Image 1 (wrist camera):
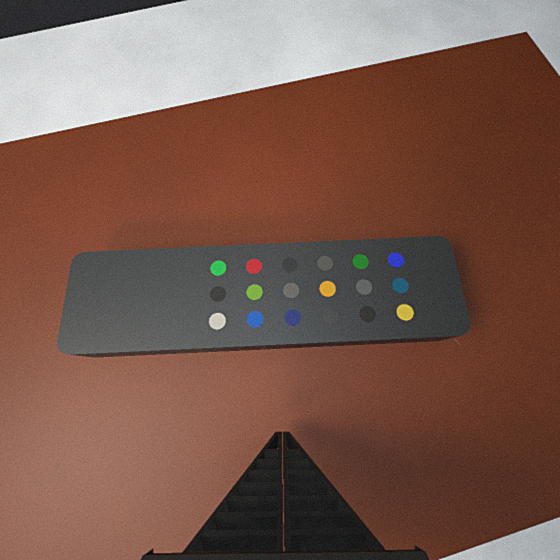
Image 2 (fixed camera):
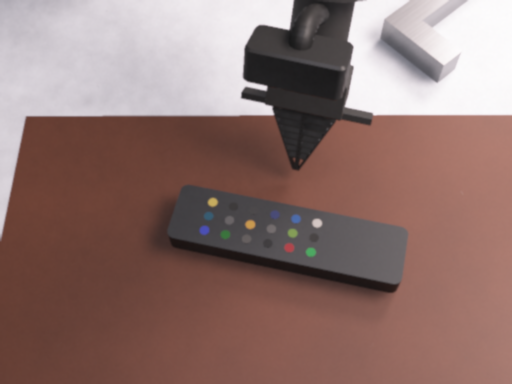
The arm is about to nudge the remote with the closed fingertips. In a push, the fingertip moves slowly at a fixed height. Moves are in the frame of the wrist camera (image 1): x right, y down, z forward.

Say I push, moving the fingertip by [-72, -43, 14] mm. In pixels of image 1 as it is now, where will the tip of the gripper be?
[121, 325]

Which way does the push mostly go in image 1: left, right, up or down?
left

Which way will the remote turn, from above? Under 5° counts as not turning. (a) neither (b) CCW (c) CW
c
